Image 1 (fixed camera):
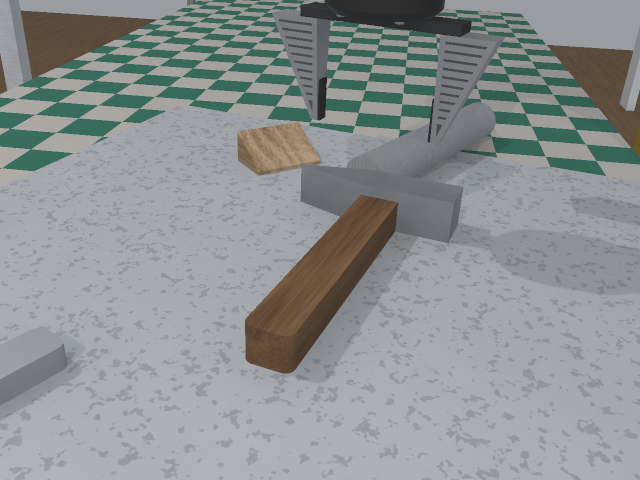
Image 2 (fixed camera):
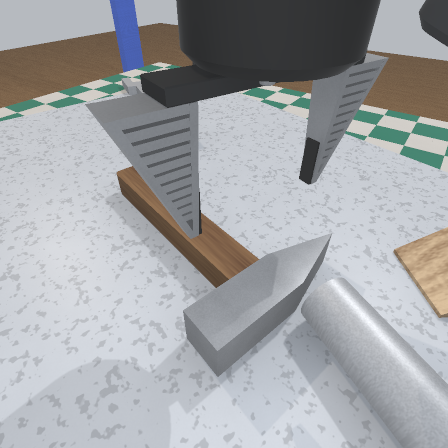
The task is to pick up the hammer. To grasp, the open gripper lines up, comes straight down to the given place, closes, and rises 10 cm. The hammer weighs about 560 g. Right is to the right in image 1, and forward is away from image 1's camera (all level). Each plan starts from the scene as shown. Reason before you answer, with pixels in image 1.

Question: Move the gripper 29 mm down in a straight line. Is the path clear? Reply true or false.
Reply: Path of the gripper's tip: [374, 129] to [370, 173]
Height above the table: 67 mm to 39 mm
Nothing is in the way.
Answer: true

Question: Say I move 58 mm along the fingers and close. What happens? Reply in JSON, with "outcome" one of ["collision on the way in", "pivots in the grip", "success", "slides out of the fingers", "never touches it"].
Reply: Open fingertips: [319, 203] and [418, 229]
Their height above the table: 9 mm
Way in: clear.
The fingers overlap it by 12 mm from their tips.
Width at the pads: 24 mm
Once gripped, the pads press on it head-on.
Weight: about 560 g
Center of mass: [386, 206], 12 mm horizontally from the middle of where it's gripped
The pads can hold that.
Answer: {"outcome": "success"}

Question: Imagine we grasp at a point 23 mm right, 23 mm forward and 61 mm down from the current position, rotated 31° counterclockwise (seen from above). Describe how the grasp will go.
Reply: Open fingertips: [347, 206] and [449, 207]
Their height above the table: 6 mm
Way in: a finger hits the hammer at [347, 174].
Answer: A finger hits the hammer on the way in.

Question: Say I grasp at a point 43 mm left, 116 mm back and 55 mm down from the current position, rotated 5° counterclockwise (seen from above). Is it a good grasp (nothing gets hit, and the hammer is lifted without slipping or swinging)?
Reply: Open fingertips: [230, 296] and [362, 333]
Their height above the table: 12 mm
Way in: clear.
The fingers overlap it by 9 mm from their tips.
Width at the pads: 24 mm
Once gripped, the pads press on it head-on.
Weight: about 560 g
Center of mass: [386, 206], 135 mm horizontally from the middle of where it's gripped
That's more twist than the pads can resist.
Answer: No

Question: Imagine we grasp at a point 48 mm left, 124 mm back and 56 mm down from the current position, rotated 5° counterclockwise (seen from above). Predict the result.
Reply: Open fingertips: [218, 305] and [353, 343]
Their height above the table: 11 mm
Way in: clear.
The fingers overlap it by 10 mm from their tips.
Width at the pads: 24 mm
Once gripped, the pads press on it head-on.
Weight: about 560 g
Center of mass: [386, 206], 143 mm horizontally from the middle of where it's gripped
That's more twist than the pads can resist.
Answer: It swings in the fingers, since they grip too far from its center of mass.

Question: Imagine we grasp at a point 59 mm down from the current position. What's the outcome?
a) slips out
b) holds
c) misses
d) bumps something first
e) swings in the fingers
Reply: Open fingertips: [318, 205] and [417, 231]
Their height above the table: 8 mm
Way in: clear.
The fingers overlap it by 13 mm from their tips.
Width at the pads: 24 mm
Once gripped, the pads press on it head-on.
Weight: about 560 g
Center of mass: [386, 206], 12 mm horizontally from the middle of where it's gripped
The pads can hold that.
Answer: b

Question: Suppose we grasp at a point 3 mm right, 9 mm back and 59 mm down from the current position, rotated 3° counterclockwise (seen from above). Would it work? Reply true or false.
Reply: Open fingertips: [322, 213] and [426, 237]
Their height above the table: 8 mm
Way in: clear.
The fingers overlap it by 13 mm from their tips.
Width at the pads: 24 mm
Once gripped, the pads press on it head-on.
Weight: about 560 g
Center of mass: [386, 206], 18 mm horizontally from the middle of where it's gripped
The pads can hold that.
Answer: true
